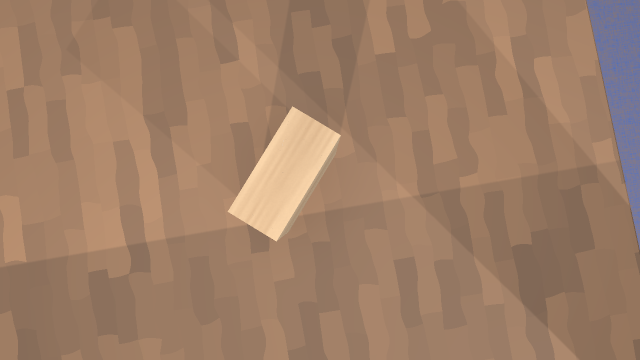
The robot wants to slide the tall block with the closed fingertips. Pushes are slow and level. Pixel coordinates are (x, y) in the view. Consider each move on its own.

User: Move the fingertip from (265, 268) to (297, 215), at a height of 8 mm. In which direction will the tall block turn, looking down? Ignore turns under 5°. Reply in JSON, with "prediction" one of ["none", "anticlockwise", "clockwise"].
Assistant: {"prediction": "anticlockwise"}

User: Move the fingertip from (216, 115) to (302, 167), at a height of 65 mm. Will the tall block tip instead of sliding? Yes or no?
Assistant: Yes

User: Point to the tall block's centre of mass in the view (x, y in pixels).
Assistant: (290, 178)

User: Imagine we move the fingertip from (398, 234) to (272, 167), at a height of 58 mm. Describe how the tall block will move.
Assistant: It starts to tip over.

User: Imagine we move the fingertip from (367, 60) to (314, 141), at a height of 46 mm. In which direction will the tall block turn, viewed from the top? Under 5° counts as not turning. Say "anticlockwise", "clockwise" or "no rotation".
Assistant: no rotation

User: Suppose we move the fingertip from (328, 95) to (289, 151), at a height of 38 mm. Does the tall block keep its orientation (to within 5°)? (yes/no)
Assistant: no

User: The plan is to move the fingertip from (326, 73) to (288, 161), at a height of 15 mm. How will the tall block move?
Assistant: It slides, and turns counterclockwise by about 10° (seen from above).

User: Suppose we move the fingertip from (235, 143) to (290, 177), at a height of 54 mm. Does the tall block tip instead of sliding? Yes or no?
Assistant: Yes

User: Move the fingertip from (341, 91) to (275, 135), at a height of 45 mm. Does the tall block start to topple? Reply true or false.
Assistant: false
